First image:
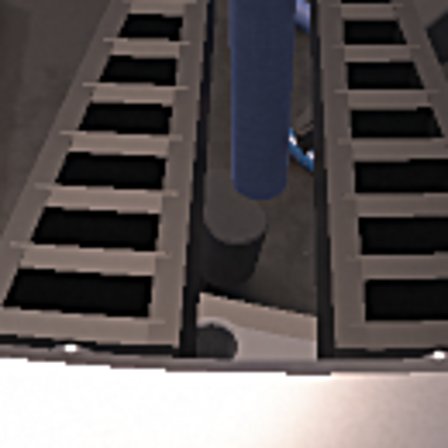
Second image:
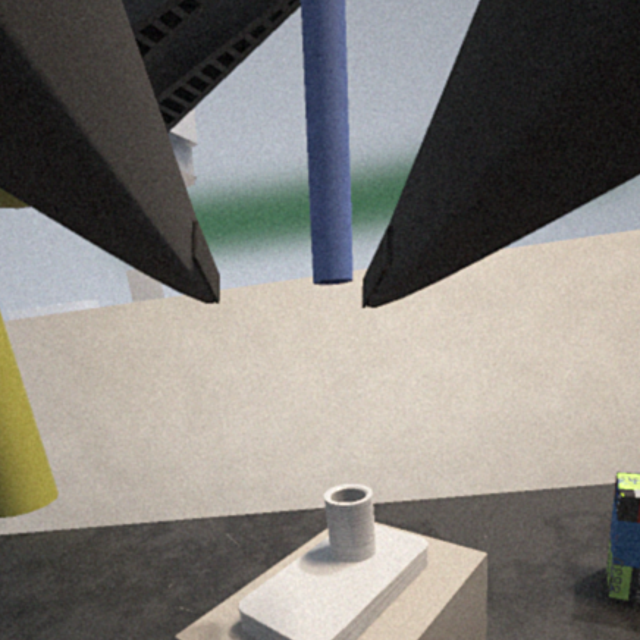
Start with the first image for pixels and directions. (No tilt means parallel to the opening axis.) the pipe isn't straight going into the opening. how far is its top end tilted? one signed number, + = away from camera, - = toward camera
-3°
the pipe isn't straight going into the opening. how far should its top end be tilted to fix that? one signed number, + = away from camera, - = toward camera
+3°
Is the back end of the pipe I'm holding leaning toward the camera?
Yes.
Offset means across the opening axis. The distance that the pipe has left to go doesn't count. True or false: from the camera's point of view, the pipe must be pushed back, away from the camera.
False
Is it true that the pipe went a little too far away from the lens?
Yes
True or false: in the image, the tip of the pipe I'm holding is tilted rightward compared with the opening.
True
